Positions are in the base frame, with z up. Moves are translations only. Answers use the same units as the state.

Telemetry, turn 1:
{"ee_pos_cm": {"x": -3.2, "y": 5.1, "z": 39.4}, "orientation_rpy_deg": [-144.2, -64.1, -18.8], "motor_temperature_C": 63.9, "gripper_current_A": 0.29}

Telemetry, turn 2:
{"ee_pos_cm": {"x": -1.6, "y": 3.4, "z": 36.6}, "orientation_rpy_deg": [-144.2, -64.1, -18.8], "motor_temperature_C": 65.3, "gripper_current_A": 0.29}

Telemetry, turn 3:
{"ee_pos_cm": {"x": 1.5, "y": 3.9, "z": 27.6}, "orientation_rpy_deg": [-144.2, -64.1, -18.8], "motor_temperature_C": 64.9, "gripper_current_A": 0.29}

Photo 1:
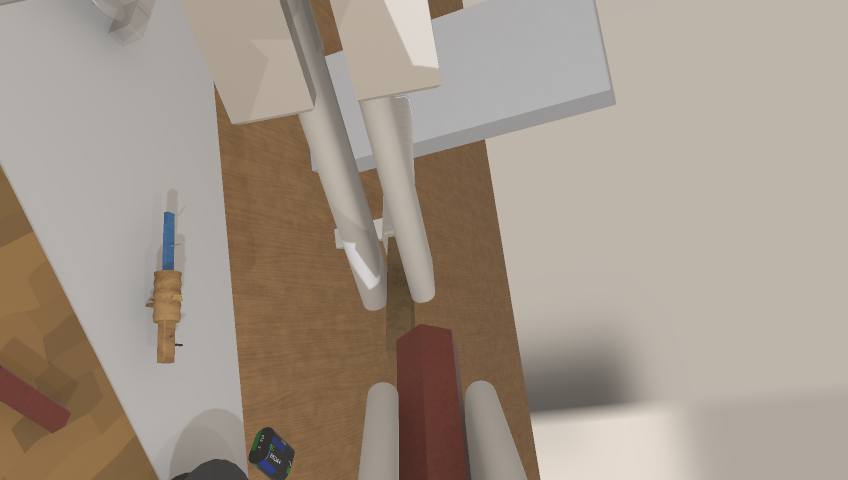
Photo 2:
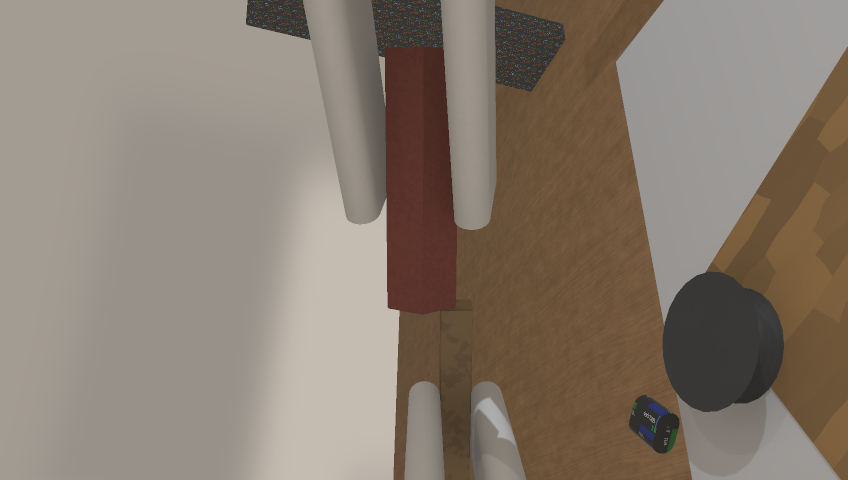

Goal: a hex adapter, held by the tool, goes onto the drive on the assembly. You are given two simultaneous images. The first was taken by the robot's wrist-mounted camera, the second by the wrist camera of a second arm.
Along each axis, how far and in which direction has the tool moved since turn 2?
{"x": 3.1, "y": 0.5, "z": -9.0}

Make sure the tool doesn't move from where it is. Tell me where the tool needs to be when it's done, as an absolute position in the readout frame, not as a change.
{"x": 1.5, "y": 3.9, "z": 27.6}
